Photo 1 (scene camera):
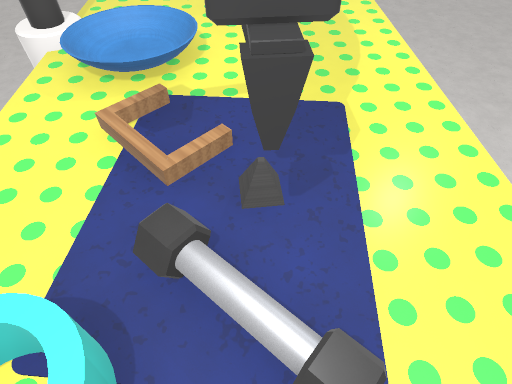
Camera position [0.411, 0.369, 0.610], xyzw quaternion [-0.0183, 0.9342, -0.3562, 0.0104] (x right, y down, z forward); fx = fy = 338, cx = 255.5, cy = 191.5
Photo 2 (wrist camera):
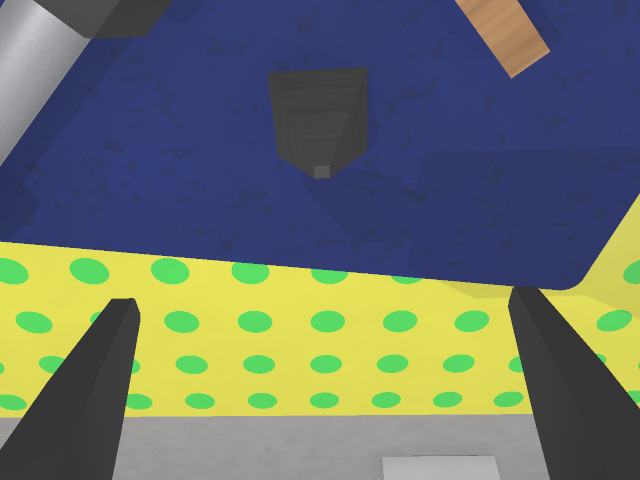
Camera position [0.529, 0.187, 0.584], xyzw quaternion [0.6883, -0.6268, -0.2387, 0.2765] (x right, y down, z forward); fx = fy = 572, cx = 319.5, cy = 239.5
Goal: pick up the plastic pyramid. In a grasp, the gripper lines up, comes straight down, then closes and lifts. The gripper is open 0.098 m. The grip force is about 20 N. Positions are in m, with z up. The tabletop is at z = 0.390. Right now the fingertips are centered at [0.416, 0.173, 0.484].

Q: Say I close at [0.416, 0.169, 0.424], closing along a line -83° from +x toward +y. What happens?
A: It's held firmly, and lifts cleanly.
